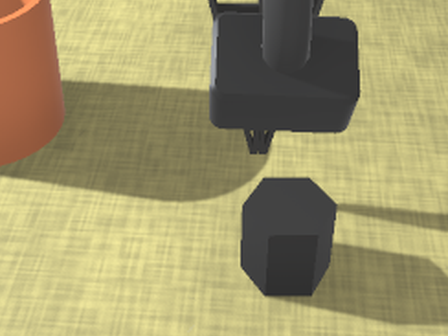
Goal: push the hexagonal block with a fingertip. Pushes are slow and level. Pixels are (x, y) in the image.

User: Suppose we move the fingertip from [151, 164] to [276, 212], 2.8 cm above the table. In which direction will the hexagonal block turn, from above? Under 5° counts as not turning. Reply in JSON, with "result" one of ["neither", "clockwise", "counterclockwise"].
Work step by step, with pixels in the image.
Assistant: In the image, it goes mostly right.
The center of mass is at [287, 236]. Projected to the push's height, it's at [288, 217].
The push's line passes through the center of mass.
Pushing right, through the center of mass, slides it with almost no turn.
Answer: {"result": "neither"}
